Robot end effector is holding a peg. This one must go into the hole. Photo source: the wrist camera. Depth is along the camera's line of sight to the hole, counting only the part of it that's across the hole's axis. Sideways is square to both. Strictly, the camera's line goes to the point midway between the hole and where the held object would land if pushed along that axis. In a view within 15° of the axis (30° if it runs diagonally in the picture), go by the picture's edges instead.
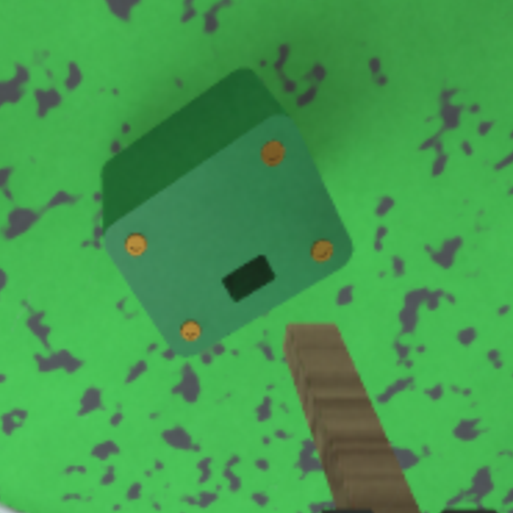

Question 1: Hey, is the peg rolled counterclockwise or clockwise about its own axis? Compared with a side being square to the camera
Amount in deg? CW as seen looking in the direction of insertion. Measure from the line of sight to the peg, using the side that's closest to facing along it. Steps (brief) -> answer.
Across its leading end, its midline runs from (283, 336) to (333, 336)
Square to the camera, that would run from (285, 347) to (333, 325)
So it's rolled about 28° clockwise
Final answer: 28° clockwise
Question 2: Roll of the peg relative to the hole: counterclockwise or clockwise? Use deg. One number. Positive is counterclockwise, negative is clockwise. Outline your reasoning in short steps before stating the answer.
Across its leading end, its midline runs from (283, 336) to (333, 336)
Matched to the hole, that would run from (286, 349) to (332, 323)
So it's rolled about 34° clockwise
Final answer: -34
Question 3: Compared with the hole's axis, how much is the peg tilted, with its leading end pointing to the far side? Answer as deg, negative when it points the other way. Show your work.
If it were straight, the peg would be seen about 28° from end-on
It's seen about 31° from end-on
Its tail end leans 31 - 28 = 3° to the far side, so its leading end points to the near side
Final answer: -3
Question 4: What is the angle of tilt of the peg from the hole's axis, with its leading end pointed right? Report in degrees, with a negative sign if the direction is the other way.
2
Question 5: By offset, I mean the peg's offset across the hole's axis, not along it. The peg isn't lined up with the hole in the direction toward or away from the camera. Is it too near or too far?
Too far
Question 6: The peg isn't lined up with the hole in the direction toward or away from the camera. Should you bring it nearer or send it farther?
Nearer
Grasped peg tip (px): (308, 336)
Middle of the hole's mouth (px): (248, 278)
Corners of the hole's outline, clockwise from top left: (220, 279), (263, 252), (277, 278), (234, 303)
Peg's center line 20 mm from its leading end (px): (333, 398)
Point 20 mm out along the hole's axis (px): (265, 321)
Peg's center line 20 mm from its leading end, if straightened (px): (334, 392)
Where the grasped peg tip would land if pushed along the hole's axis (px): (282, 279)
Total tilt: 3°
